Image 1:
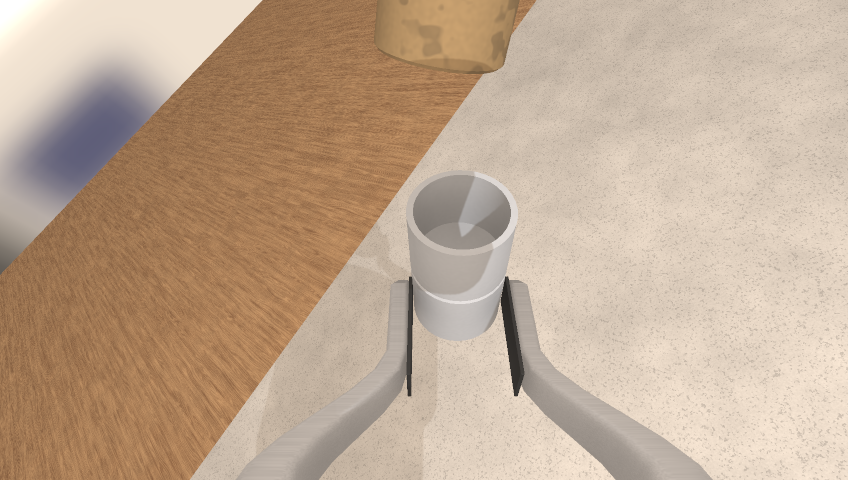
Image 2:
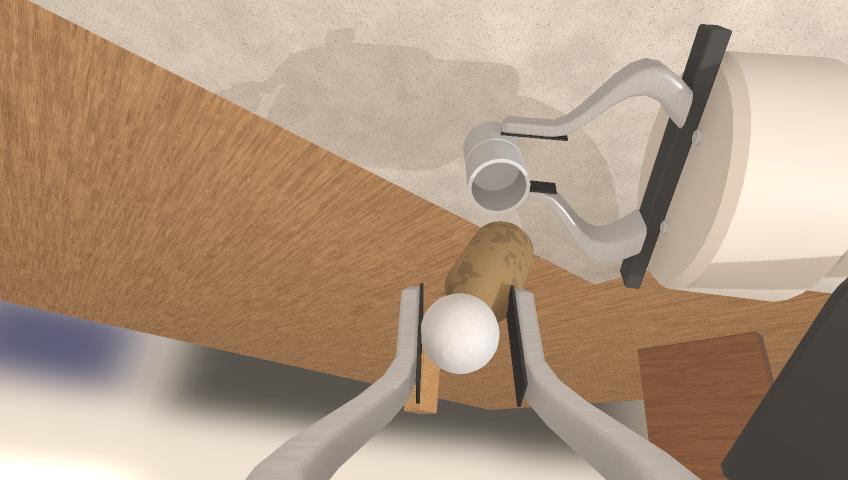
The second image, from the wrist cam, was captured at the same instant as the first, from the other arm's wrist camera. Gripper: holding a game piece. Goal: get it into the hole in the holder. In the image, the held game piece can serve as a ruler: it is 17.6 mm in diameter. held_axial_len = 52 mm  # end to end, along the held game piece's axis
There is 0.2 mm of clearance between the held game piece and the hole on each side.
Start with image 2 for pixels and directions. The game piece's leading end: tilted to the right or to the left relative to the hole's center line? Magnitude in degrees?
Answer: 15° right

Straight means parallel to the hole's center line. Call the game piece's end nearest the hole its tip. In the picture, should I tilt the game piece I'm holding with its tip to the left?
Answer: Yes

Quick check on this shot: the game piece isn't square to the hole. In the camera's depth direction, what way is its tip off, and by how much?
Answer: Away from the camera, 16°

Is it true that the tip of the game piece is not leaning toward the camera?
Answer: Yes

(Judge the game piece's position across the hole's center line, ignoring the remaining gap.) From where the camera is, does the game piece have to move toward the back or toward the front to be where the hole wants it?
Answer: front
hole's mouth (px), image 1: (461, 209)
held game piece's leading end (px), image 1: (438, 54)
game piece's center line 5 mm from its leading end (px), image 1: (445, 14)
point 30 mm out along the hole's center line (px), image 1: (470, 63)
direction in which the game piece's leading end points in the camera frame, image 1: [-0.15, 0.82, 0.56]
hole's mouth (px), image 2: (498, 187)
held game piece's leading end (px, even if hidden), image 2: (502, 250)
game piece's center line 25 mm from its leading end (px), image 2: (481, 290)
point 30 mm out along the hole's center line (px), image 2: (510, 237)
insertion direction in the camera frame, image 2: [0.03, -0.56, 0.83]
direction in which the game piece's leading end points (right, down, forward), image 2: [0.34, -0.36, 0.87]
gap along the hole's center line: 30 mm
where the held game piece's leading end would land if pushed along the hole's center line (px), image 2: (492, 198)
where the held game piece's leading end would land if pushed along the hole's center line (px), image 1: (438, 203)

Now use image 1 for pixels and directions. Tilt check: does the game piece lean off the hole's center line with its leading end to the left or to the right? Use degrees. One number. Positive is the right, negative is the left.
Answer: -9

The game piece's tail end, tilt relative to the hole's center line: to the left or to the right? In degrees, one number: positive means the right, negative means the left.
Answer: 9

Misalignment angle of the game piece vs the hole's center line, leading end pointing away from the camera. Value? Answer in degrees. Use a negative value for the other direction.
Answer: -19

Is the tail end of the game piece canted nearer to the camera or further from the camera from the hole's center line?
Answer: further
